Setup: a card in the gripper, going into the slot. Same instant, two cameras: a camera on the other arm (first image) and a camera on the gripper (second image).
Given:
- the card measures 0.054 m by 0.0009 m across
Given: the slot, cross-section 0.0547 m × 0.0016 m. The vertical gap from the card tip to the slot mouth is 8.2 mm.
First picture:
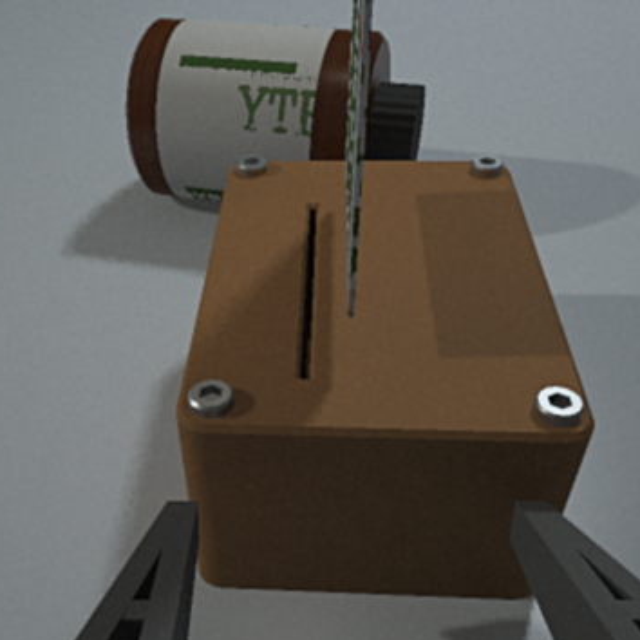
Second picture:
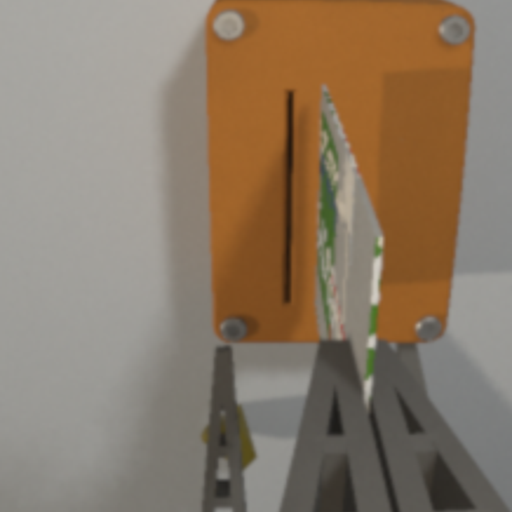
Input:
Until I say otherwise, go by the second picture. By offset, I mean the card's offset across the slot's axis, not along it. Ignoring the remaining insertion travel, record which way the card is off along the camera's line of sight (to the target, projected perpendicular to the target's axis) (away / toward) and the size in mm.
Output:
Toward, 3 mm

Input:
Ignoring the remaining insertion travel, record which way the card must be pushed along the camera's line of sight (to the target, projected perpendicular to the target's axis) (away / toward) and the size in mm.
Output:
Away, 3 mm
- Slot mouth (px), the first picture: [309, 279]
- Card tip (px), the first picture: [349, 227]
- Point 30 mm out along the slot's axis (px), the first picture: [311, 113]
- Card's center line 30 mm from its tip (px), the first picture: [358, 47]
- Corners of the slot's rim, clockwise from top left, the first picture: [309, 207], [317, 207], [310, 373], [299, 373]
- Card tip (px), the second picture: [320, 200]
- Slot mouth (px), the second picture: [289, 203]
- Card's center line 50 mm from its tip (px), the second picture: [340, 300]
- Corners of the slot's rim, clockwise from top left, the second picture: [287, 95], [294, 95], [290, 301], [284, 301]
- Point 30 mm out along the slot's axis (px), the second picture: [294, 254]
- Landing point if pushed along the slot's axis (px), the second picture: [317, 188]
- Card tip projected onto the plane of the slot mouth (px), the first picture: [347, 267]

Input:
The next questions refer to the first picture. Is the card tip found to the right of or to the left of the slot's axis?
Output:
Right

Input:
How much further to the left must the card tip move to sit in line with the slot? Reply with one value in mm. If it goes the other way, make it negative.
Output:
7
